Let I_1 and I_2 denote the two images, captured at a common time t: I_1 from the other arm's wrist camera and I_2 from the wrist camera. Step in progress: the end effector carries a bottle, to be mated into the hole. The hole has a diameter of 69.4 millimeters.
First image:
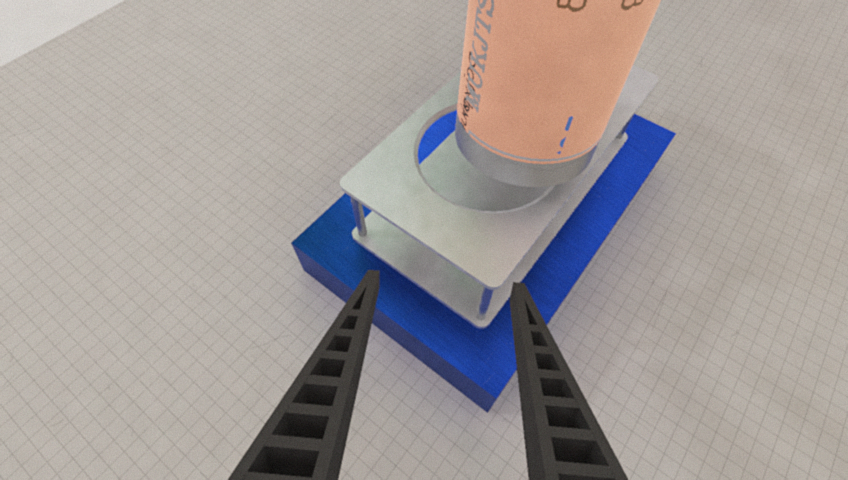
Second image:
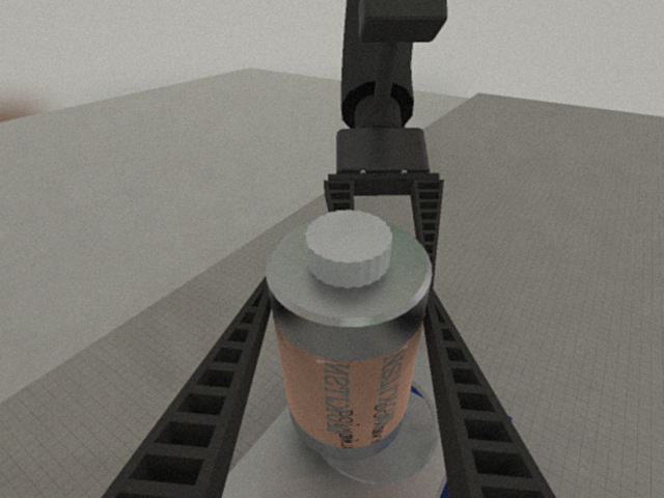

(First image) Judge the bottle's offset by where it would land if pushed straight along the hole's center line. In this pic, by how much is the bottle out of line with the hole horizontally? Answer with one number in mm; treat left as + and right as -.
-15 mm

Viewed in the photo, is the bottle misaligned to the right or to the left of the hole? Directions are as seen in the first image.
Right

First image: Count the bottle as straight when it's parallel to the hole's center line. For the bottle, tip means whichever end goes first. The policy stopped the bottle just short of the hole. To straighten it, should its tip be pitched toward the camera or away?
Its tip should be pitched away from the camera.

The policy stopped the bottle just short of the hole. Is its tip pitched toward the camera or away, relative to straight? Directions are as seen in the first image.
Its tip is pitched toward the camera.
